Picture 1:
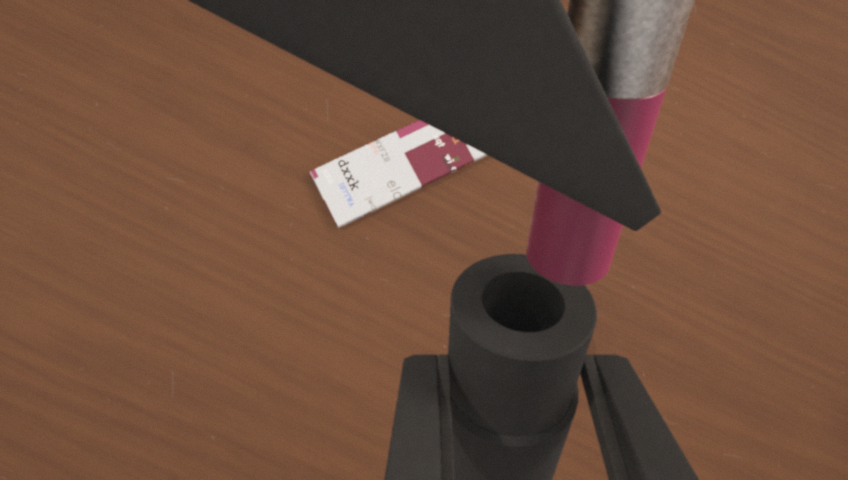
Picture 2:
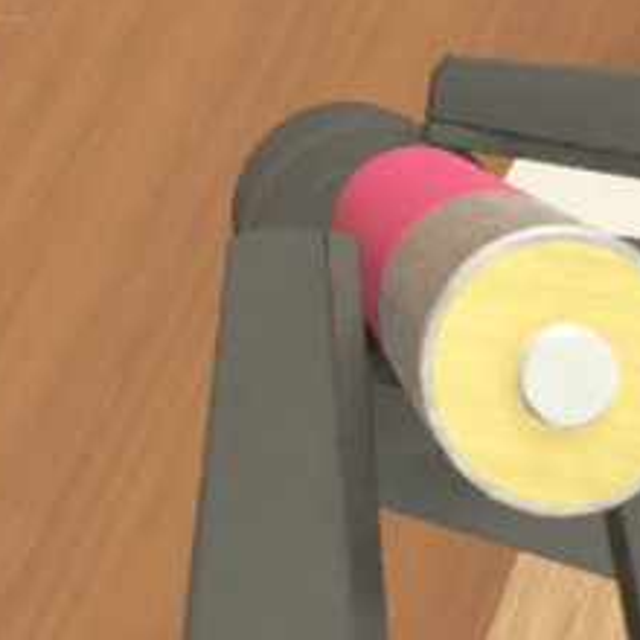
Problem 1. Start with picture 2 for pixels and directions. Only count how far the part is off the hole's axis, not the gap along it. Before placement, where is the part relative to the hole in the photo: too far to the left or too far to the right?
It's too far to the left.
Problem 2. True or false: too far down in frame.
False
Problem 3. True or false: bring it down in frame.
True
